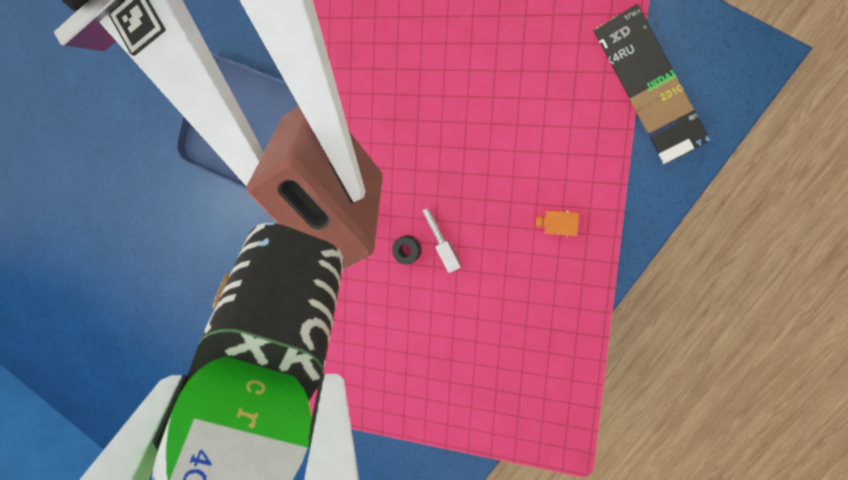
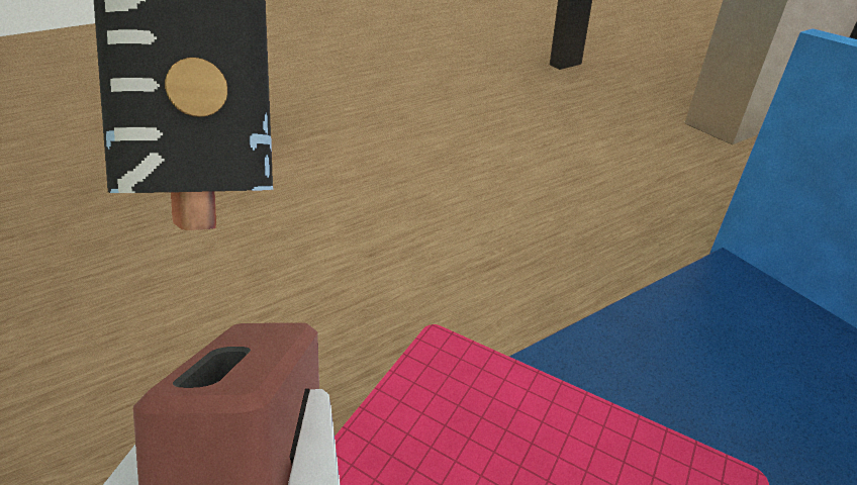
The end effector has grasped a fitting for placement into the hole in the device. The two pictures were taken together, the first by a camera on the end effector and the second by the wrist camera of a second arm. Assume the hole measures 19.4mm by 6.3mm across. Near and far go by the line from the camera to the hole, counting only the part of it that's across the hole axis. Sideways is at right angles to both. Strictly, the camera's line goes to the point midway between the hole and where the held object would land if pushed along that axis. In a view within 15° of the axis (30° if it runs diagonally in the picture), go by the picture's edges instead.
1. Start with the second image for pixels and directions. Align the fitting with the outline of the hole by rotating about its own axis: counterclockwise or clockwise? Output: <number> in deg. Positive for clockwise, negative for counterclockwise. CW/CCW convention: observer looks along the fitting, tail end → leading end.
30.8
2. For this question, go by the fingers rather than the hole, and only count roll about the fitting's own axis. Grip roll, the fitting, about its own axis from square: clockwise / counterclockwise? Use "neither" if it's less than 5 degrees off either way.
clockwise
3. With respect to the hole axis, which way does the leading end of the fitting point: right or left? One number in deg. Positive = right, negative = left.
0.0
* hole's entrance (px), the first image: (304, 205)
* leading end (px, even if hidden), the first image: (294, 252)
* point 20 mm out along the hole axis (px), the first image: (291, 243)
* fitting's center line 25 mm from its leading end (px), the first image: (274, 316)
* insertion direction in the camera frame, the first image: [0.00, -0.59, 0.81]
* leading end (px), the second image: (193, 225)
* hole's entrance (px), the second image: (214, 364)
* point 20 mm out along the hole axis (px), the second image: (209, 257)
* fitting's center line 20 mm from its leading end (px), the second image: (186, 111)
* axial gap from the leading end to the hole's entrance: 26 mm
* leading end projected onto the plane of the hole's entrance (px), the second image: (201, 365)
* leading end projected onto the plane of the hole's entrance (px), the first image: (310, 201)
